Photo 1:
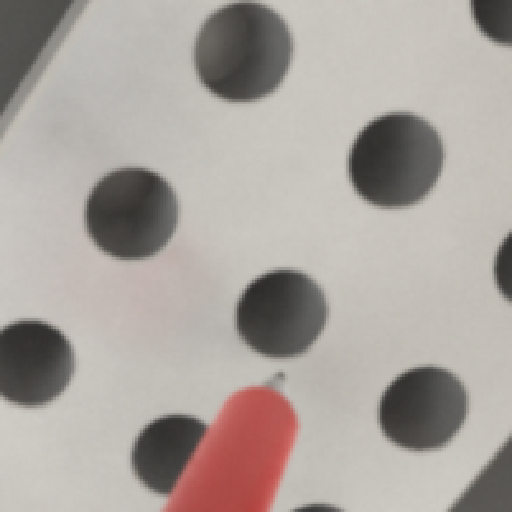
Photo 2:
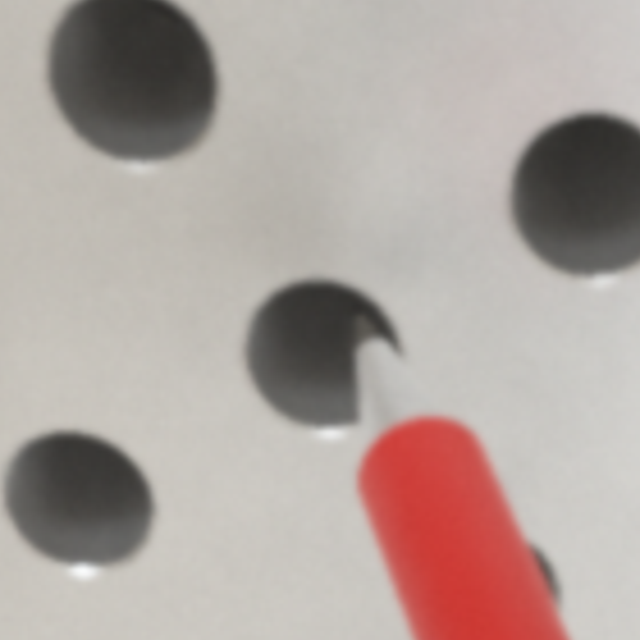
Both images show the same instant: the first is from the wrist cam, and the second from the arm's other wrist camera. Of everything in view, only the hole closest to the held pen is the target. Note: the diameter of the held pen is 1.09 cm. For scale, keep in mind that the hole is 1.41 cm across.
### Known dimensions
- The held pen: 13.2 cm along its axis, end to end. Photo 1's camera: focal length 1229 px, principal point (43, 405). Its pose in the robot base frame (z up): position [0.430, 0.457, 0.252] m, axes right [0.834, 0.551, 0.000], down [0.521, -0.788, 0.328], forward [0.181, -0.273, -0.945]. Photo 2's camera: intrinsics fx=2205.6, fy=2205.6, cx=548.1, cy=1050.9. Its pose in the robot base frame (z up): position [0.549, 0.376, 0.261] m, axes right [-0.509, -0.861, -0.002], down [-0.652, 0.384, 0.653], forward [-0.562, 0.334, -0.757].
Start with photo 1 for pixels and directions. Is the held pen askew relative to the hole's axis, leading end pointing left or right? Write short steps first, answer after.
Leading end at (281, 375)
30 mm back along its center line: (250, 440)
If it were straight, that would be at (323, 446)
The difference has a component of 71.0 px left
At about 7.75 px/mm, that's 71.0 / 7.75 = 9.2 mm
Its rear end leans asin(9.2 / 30) = 18° that way, so its leading end points right
Answer: right

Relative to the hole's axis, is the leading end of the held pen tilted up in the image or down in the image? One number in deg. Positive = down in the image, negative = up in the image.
1

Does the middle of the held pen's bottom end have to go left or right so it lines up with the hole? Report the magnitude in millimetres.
1.0 mm right

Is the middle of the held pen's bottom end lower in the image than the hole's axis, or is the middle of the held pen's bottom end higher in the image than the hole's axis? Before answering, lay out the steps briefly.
Leading end at (281, 375), hole at (282, 315)
Gap along the axis ≈ 6.8 mm
Pushed straight in, it lands at (273, 361)
Its miss has a component of 46.7 px down in the image
Scale that way ≈ 6.19 px/mm
Offset = 46.7 / 6.19 = 7.5 mm
Answer: lower
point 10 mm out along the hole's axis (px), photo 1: (294, 332)
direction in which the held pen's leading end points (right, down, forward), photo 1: [0.31, -0.30, 0.90]
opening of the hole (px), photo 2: (322, 359)
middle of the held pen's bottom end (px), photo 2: (359, 321)
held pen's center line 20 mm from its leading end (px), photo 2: (412, 449)
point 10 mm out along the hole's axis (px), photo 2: (313, 406)
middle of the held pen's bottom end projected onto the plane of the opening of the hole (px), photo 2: (364, 290)
